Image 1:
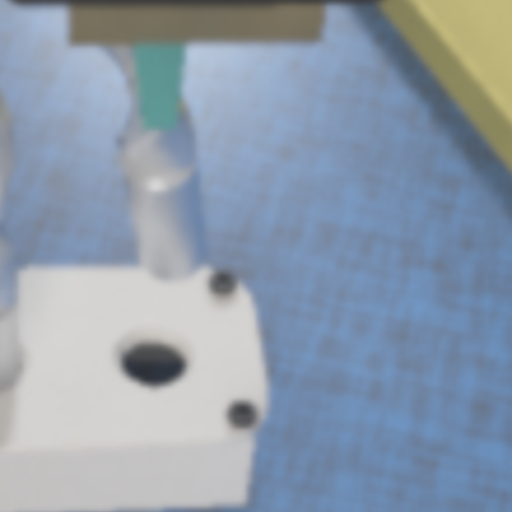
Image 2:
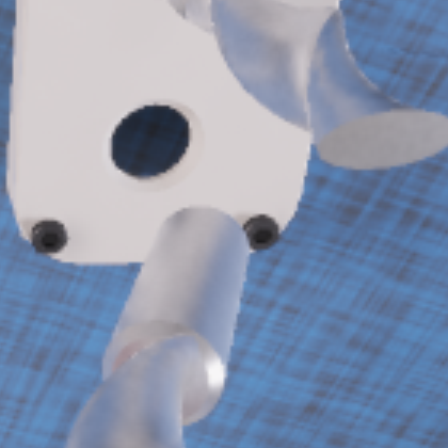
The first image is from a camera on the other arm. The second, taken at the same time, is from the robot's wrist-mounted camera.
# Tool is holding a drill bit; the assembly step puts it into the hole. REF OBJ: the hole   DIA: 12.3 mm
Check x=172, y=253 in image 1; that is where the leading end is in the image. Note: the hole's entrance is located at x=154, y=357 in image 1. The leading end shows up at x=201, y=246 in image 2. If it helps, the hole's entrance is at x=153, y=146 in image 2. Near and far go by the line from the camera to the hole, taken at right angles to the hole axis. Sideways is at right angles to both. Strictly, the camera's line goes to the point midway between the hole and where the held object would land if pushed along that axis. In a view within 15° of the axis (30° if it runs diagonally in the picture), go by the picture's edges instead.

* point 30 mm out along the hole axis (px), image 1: x=161, y=239
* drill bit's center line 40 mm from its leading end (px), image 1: x=157, y=149
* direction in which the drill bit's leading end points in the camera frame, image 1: [-0.06, 0.28, 0.96]
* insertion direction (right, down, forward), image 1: [-0.14, 0.63, 0.76]
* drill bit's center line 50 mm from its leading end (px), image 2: x=143, y=431
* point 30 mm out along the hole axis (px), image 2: x=212, y=245
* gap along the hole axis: 26.8 mm
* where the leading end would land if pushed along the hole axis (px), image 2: x=150, y=159
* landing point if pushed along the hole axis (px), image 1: x=165, y=358
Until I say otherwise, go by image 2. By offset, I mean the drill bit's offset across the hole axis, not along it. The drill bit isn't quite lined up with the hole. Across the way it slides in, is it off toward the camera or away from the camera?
away
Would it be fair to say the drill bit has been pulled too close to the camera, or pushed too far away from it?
pushed
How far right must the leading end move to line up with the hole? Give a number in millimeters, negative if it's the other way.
1.2
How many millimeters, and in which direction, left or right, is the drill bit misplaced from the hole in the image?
1.2 mm, left
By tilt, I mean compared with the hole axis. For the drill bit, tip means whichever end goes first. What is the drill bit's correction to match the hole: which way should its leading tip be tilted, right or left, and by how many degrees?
Left, 14 degrees
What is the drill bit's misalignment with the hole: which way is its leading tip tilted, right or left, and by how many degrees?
Right, 14 degrees
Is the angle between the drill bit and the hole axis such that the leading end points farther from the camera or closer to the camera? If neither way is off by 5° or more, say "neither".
farther
